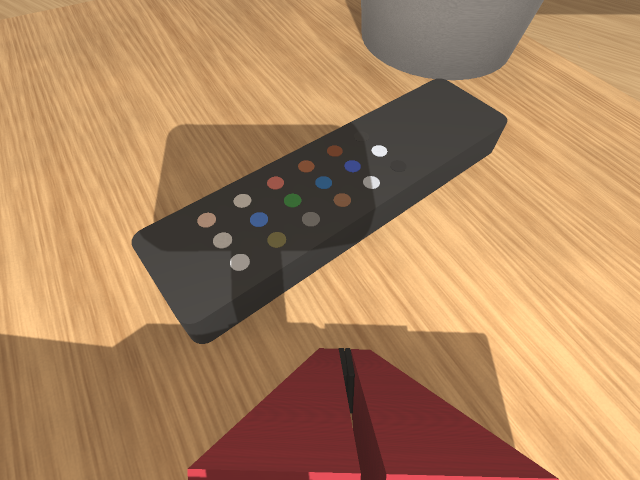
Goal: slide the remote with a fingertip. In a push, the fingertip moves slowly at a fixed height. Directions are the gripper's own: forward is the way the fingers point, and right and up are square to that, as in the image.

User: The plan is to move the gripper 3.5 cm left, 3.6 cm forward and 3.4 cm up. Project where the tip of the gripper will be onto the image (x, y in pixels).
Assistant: [258, 241]

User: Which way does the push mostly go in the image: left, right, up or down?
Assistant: up

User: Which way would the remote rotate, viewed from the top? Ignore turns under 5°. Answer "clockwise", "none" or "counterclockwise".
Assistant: clockwise
